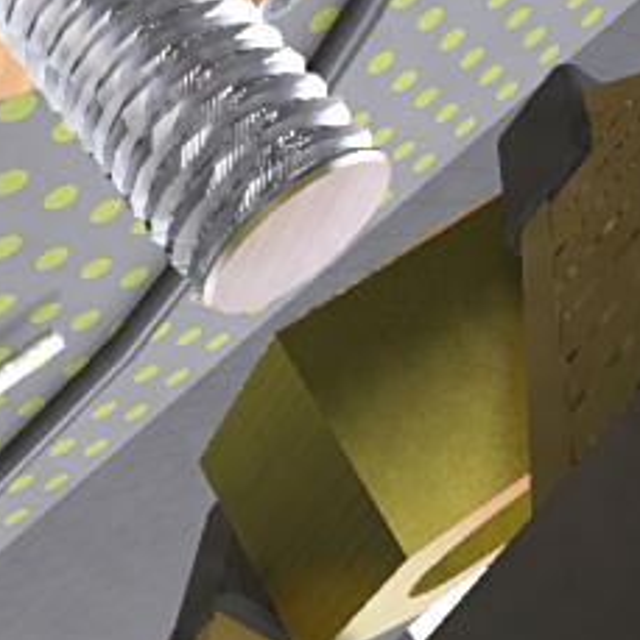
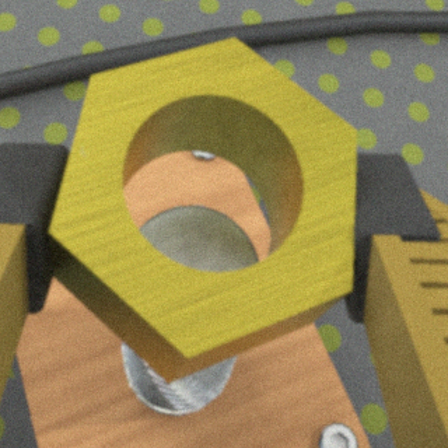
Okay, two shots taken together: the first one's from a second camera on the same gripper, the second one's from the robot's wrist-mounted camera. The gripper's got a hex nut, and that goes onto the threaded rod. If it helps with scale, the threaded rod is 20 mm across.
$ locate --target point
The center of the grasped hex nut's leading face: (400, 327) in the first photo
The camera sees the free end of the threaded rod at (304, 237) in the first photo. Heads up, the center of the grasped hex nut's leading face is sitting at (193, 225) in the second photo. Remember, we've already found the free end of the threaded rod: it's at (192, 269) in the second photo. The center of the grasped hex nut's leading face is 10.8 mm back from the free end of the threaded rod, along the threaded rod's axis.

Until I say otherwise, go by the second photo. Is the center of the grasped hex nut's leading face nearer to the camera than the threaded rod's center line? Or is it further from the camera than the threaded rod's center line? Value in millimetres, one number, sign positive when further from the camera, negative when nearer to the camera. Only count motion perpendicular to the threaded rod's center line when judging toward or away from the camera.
2
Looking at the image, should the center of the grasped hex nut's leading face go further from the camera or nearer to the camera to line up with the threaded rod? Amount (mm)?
2 mm nearer
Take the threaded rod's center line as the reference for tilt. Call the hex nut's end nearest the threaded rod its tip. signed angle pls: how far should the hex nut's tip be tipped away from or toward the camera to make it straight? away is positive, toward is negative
-4°
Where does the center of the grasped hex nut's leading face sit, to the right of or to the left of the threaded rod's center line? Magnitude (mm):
1 mm left
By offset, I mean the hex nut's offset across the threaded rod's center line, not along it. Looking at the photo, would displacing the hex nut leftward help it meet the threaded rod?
No
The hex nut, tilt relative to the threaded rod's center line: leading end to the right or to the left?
left
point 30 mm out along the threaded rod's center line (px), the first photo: (548, 534)
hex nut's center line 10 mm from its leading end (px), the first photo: (469, 433)
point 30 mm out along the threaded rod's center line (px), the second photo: (209, 168)
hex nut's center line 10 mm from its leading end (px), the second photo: (204, 199)
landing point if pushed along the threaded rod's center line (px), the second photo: (188, 257)
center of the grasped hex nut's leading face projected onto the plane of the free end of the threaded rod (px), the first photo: (319, 231)
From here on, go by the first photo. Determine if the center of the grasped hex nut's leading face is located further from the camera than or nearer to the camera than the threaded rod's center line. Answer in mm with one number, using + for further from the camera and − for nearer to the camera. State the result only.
1
